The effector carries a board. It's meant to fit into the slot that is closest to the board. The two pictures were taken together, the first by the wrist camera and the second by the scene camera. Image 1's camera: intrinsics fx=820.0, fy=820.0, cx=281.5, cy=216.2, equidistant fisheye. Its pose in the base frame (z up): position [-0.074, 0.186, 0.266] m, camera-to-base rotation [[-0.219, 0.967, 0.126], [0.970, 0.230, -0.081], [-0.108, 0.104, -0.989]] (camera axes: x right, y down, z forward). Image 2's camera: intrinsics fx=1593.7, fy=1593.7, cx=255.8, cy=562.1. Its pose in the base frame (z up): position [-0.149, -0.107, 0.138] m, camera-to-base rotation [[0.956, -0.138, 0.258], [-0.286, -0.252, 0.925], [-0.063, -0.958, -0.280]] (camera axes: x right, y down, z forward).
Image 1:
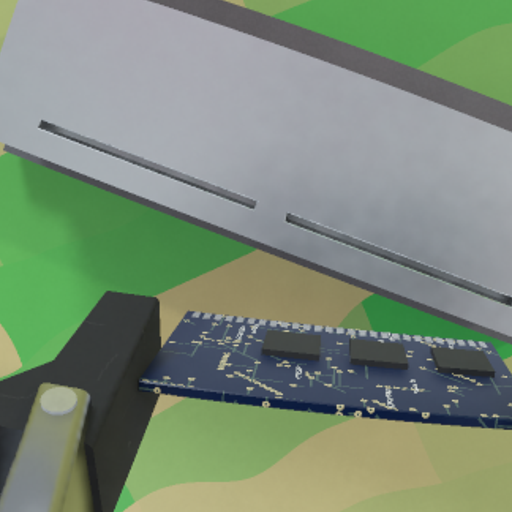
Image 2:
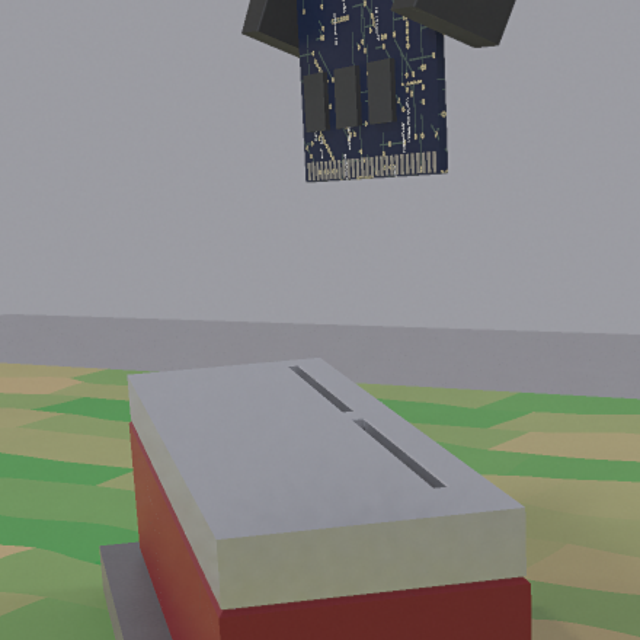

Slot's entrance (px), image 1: [401, 260]
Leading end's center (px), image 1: [339, 331]
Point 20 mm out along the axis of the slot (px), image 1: [404, 275]
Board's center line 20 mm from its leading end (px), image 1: [340, 365]
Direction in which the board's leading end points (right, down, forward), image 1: [0.06, -0.13, 0.99]
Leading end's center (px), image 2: [371, 178]
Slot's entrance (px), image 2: [319, 387]
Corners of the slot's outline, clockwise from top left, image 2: [289, 367], [298, 366], [354, 410], [343, 411]
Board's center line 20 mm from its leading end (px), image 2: [366, 70]
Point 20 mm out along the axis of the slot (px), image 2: [314, 288]
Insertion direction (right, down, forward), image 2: [0.06, 0.96, 0.28]
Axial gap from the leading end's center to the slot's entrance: 0.041 m
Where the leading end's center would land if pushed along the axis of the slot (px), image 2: [380, 389]
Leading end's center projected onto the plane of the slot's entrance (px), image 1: [346, 288]

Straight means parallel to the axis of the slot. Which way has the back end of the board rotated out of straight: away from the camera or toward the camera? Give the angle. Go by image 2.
Away from the camera, 3°

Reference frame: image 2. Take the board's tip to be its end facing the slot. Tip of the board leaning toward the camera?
Yes

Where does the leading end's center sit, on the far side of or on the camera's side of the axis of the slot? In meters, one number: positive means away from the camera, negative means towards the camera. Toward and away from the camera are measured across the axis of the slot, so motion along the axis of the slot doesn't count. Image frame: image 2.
-0.007

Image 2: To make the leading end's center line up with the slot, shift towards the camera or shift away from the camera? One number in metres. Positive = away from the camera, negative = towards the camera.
+0.007

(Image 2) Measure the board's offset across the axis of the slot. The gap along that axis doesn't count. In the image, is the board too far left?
No

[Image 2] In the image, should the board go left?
Yes

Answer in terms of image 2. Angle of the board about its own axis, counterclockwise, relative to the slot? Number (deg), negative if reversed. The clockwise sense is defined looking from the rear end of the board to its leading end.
+14

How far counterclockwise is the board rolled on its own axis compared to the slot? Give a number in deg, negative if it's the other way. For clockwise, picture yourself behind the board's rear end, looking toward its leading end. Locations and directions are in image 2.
+14

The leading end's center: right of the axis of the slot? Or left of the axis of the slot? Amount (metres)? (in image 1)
0.012 m left
